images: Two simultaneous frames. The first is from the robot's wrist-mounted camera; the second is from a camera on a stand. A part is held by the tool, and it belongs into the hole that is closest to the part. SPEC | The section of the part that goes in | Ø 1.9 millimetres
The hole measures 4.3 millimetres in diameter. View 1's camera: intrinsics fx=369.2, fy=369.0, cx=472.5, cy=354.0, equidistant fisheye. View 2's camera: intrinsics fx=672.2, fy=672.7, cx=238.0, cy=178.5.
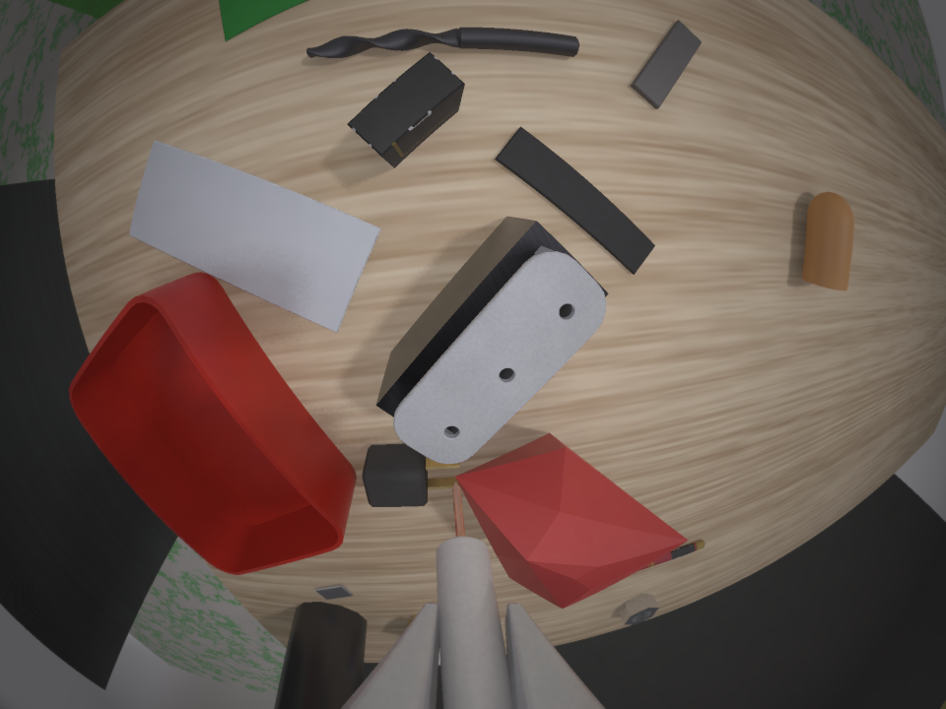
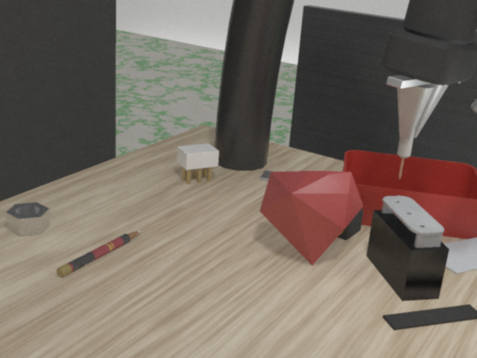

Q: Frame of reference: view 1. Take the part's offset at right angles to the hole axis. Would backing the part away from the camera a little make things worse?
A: Yes
